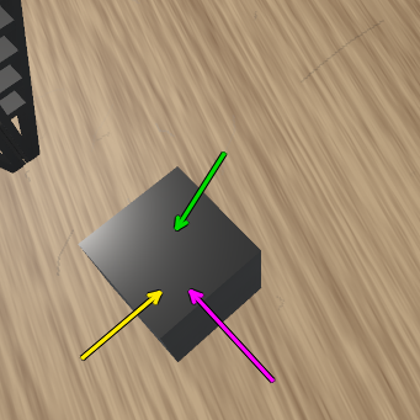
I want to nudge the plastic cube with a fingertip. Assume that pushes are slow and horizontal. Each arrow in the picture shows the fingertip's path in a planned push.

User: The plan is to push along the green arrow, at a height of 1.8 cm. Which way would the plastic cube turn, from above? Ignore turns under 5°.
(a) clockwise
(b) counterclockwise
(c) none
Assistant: b
